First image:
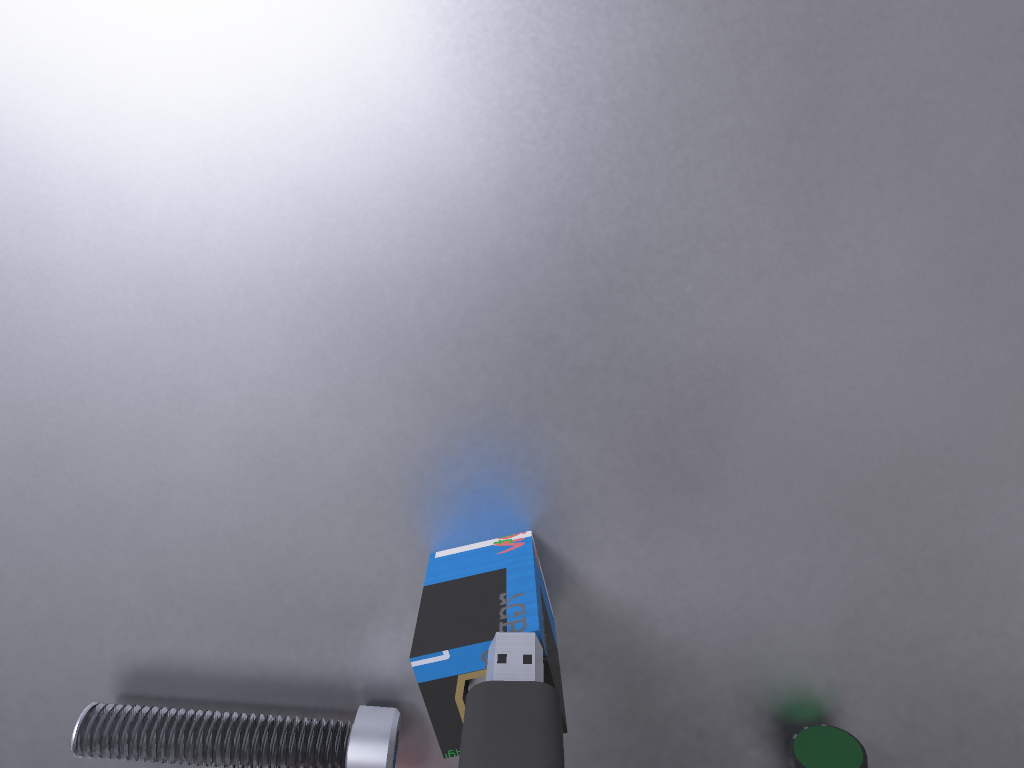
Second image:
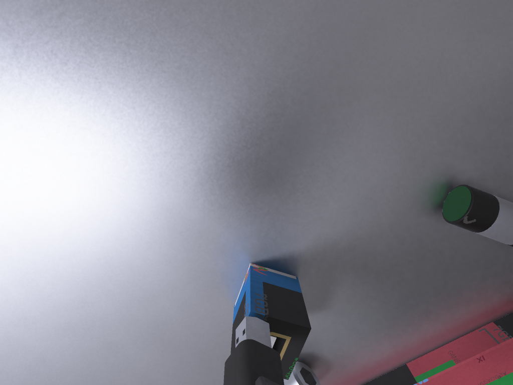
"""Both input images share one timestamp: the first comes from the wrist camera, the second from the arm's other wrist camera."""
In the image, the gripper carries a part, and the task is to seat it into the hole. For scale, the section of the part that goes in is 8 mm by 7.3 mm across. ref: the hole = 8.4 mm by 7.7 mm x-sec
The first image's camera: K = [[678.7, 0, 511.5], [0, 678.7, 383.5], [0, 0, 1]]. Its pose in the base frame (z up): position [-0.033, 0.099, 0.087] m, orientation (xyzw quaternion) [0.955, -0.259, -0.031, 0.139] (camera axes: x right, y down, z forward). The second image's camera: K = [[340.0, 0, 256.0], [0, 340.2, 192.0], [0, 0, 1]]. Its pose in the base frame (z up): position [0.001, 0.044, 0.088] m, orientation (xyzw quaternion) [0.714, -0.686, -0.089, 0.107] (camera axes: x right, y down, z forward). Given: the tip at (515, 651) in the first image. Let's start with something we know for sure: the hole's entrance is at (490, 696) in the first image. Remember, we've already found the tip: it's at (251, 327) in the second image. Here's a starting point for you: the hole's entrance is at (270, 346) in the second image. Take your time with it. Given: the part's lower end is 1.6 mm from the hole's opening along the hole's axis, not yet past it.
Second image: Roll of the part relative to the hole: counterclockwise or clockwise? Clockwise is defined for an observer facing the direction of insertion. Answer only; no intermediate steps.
Clockwise
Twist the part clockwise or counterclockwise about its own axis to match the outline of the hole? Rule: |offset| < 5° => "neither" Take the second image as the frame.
Counterclockwise
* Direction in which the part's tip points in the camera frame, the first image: [0.03, -0.33, 0.94]
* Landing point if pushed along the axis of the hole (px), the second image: (251, 323)
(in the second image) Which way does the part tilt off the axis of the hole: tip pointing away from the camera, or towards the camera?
Towards
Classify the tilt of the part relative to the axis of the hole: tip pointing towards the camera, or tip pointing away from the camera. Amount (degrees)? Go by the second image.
Towards, 4°
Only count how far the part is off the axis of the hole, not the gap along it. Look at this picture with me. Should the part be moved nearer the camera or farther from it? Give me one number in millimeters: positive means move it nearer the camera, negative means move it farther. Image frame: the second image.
-9 mm
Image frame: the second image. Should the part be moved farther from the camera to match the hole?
Yes
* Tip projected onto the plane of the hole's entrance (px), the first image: (515, 644)
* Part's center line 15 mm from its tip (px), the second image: (252, 369)
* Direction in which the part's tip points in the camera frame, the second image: [-0.04, -0.33, 0.94]
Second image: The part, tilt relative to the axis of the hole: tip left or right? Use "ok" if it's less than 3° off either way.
ok
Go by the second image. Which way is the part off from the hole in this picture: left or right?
left
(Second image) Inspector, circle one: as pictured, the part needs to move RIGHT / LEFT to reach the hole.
Right
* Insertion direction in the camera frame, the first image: [-0.01, -0.28, 0.96]
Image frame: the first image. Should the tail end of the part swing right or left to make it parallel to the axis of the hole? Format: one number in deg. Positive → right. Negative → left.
2
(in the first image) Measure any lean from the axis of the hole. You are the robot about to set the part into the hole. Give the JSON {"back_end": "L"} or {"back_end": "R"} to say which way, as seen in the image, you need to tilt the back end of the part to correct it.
{"back_end": "R"}
